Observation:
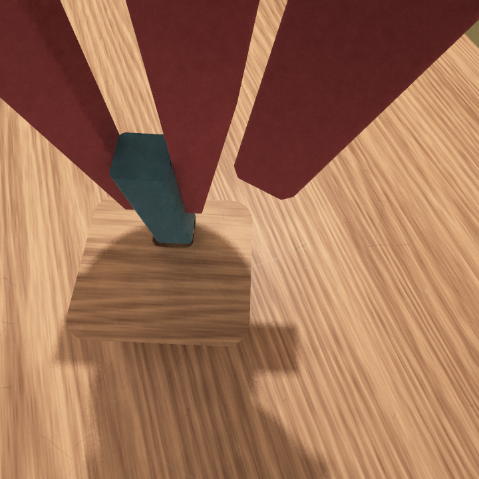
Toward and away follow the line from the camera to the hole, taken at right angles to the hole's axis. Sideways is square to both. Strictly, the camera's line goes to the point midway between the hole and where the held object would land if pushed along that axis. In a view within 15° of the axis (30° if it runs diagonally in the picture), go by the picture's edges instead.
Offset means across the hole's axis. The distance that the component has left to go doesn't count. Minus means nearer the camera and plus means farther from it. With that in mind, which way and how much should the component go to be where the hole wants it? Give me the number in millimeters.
+1.1 mm
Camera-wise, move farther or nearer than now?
Farther
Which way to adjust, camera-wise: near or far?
Far.
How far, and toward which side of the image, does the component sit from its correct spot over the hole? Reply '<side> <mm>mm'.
right 0.9mm
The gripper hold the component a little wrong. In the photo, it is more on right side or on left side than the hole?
Right side
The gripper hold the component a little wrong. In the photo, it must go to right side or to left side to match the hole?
Left side
